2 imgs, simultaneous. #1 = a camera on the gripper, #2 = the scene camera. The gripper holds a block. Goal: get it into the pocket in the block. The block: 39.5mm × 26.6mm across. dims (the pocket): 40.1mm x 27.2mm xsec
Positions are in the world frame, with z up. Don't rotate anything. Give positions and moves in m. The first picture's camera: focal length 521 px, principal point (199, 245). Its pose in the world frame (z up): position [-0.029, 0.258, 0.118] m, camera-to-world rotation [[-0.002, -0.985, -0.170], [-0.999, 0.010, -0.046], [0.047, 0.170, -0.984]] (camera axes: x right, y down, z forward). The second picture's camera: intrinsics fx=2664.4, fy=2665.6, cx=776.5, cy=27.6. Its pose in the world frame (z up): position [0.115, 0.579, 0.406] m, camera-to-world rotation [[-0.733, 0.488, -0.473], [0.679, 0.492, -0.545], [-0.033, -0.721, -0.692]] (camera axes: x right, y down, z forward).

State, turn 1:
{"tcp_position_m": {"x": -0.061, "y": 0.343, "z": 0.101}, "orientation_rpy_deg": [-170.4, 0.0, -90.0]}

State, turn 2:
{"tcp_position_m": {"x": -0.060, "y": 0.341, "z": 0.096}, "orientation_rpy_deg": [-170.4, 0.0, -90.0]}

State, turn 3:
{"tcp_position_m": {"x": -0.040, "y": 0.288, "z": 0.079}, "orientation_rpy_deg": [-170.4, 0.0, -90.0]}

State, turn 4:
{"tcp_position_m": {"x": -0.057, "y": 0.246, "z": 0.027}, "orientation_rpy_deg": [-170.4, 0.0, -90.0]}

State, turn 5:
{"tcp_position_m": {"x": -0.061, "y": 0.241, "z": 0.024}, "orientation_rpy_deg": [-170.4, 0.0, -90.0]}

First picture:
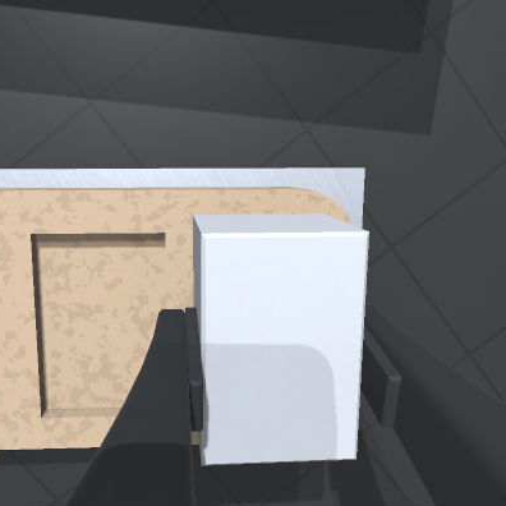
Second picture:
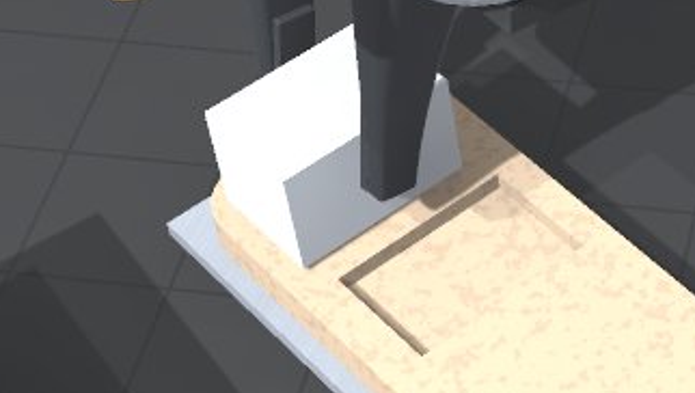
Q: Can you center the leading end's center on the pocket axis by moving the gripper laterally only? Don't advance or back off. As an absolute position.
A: {"x": -0.065, "y": 0.274, "z": 0.024}
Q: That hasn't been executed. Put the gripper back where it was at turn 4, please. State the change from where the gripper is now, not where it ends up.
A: {"x": 0.004, "y": 0.005, "z": 0.003}
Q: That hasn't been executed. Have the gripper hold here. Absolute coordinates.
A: {"x": -0.061, "y": 0.241, "z": 0.024}
